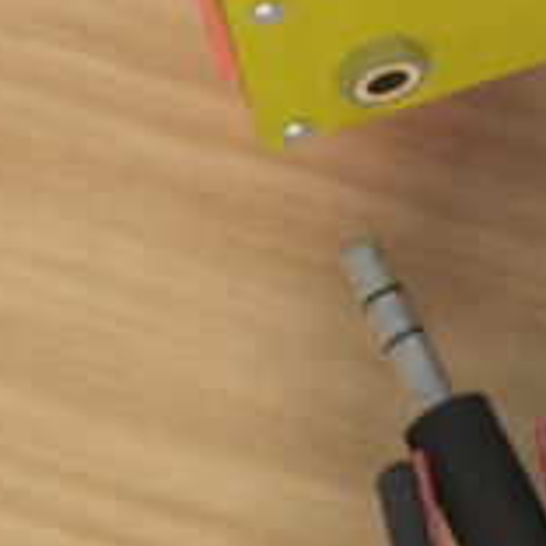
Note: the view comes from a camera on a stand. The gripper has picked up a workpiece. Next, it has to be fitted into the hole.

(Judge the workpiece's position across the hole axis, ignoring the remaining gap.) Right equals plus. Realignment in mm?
12.0 mm

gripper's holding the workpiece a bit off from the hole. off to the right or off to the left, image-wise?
to the left

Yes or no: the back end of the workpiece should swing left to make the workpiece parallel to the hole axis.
Yes

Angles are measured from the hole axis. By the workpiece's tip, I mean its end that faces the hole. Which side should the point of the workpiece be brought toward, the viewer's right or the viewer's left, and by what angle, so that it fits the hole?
The viewer's right, 8°

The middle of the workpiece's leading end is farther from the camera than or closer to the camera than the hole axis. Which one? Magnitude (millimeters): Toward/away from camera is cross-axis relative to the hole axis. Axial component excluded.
7.4 mm farther

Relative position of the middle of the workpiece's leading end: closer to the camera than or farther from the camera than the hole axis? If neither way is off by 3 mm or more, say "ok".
Farther

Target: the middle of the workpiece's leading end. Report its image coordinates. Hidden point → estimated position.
[357, 246]

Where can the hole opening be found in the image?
[387, 82]

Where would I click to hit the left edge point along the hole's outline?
[365, 90]

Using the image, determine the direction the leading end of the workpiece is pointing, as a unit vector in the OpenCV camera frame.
[-0.47, -0.74, 0.48]

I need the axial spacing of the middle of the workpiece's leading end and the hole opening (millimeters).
19.9

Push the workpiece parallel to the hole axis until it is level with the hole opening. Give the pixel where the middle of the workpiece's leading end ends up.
[318, 131]
